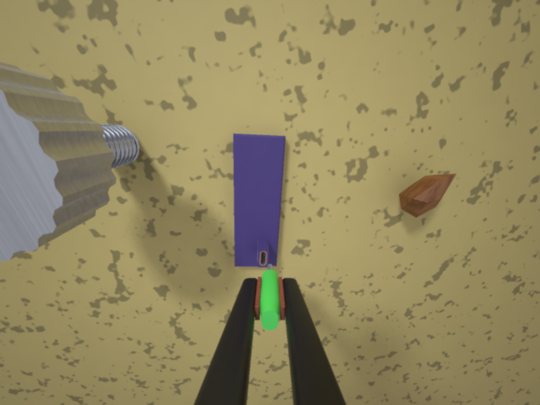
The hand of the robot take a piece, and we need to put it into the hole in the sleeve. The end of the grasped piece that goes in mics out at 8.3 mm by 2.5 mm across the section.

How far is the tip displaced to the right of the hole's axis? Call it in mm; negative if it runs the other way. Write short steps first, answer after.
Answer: Tip at (269, 271), hole at (263, 258)
Gap along the axis ≈ 9.9 mm
Pushed straight in, it lands at (268, 259)
Its miss has a component of 5.3 px right
Scale that way ≈ 1.79 px/mm
Offset = 5.3 / 1.79 = 3.0 mm
Final answer: +3.0

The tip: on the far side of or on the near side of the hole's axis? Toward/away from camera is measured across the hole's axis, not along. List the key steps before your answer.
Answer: Tip at (269, 271), hole at (263, 258)
Gap along the axis ≈ 9.9 mm
Pushed straight in, it lands at (268, 259)
Its miss has a component of 1.7 px to the far side
Scale that way ≈ 1.51 px/mm
Offset = 1.7 / 1.51 = 1.1 mm
Final answer: far side

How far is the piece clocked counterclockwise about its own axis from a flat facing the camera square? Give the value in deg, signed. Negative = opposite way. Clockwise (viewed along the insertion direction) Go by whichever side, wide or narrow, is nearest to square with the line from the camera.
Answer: 0

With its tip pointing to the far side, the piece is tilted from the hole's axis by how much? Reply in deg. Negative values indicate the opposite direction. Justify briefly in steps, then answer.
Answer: If it were straight, the piece would be seen about 39° from end-on
It's seen about 31° from end-on
Its tail end leans 39 - 31 = 8° to the near side, so its tip points to the far side
Final answer: +8

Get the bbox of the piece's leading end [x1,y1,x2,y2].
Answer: [267, 263, 272, 278]

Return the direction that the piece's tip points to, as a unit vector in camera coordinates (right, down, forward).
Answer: [0.00, -0.21, 0.98]

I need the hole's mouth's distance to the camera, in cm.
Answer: 11.9 cm
